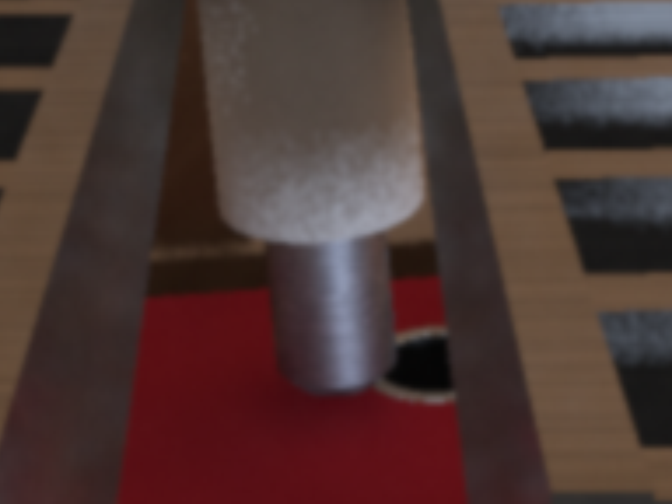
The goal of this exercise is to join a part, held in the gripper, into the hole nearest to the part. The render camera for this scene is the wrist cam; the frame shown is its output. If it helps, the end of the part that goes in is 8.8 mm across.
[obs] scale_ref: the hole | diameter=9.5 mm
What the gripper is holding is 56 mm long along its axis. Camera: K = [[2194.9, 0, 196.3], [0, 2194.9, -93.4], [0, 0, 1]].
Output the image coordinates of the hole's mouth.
[440, 363]
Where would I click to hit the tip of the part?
[337, 375]
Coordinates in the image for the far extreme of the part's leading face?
[337, 356]
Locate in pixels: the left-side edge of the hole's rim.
[376, 367]
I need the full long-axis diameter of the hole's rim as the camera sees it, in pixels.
127
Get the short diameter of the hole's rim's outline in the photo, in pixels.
60
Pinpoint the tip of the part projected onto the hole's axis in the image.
[439, 348]
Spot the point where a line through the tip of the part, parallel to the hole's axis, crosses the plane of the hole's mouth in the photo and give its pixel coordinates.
[339, 391]
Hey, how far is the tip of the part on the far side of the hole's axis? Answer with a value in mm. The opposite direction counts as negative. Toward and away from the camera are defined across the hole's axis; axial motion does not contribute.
-3.2
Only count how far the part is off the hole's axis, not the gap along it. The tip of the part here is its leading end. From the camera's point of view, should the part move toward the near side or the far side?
Toward the far side.
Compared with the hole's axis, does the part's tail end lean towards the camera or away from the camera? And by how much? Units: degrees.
0 degrees
